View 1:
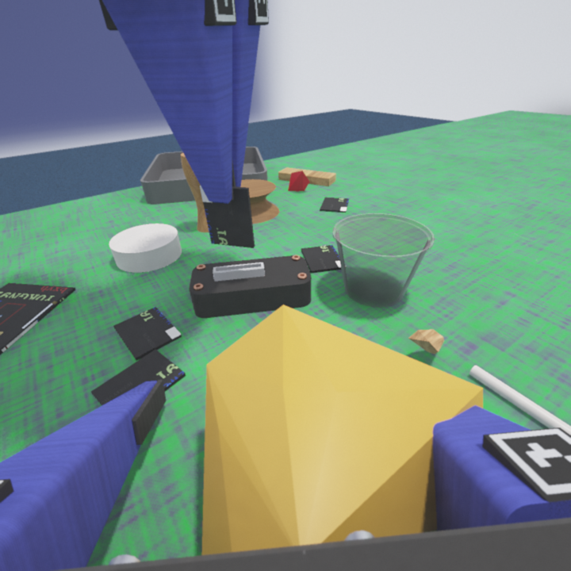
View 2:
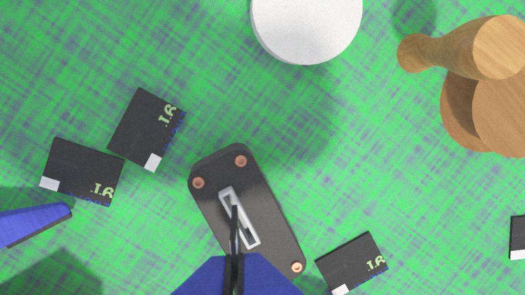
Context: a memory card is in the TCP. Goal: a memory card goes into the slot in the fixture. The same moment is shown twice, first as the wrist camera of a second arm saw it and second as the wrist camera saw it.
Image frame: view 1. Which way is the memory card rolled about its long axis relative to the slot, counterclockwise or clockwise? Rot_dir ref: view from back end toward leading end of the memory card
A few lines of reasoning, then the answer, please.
Across its leading end, its midline runs from (212, 242) to (254, 247)
Matched to the slot, that would run from (210, 247) to (255, 242)
So it's rolled about 22° clockwise
Final answer: clockwise
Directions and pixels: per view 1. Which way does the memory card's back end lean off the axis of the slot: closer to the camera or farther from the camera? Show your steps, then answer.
If it were straight, the memory card would be seen about 63° from end-on
It's seen about 60° from end-on
Its back end leans 63 - 60 = 3° closer to the camera, so its leading end points farther from the camera
Final answer: closer
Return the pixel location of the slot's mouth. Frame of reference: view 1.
(238, 267)
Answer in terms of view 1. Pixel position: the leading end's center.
(232, 245)
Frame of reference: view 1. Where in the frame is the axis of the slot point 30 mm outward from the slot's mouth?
(231, 217)
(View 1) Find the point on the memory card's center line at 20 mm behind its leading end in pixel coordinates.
(227, 210)
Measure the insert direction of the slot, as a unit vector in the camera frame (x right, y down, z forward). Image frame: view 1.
[0.03, 0.82, 0.57]
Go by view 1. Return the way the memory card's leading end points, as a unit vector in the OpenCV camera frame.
[0.03, 0.79, 0.62]
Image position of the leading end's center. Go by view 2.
(237, 232)
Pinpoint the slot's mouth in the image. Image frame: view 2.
(239, 220)
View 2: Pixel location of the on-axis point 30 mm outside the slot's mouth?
(243, 250)
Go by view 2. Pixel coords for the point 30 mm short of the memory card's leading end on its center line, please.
(235, 271)
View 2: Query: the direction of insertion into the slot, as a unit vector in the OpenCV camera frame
[-0.10, -0.19, 0.98]
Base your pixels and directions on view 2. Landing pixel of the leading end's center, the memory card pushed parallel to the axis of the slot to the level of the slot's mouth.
(235, 219)
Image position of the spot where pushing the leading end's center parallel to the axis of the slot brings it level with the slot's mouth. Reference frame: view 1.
(236, 268)
